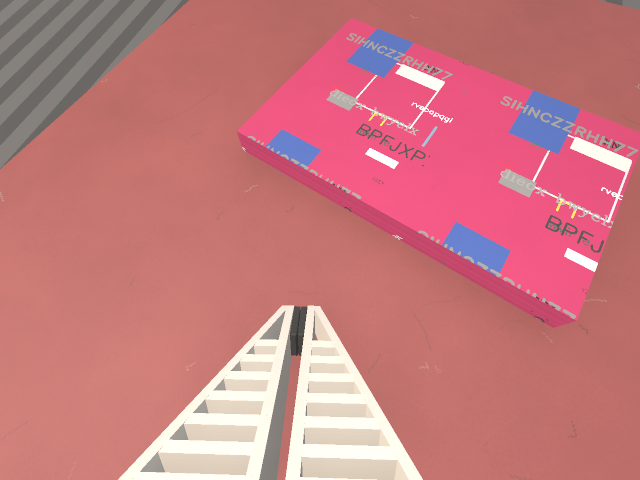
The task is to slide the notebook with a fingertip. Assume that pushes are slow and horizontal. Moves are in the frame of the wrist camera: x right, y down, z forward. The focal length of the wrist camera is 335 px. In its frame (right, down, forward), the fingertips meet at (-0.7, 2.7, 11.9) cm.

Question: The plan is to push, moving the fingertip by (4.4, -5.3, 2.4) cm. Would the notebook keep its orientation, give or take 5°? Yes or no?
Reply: Yes

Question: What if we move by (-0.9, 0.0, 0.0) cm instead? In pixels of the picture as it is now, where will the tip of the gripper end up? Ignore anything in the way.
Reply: (277, 316)

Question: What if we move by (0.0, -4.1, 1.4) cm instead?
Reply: (303, 206)
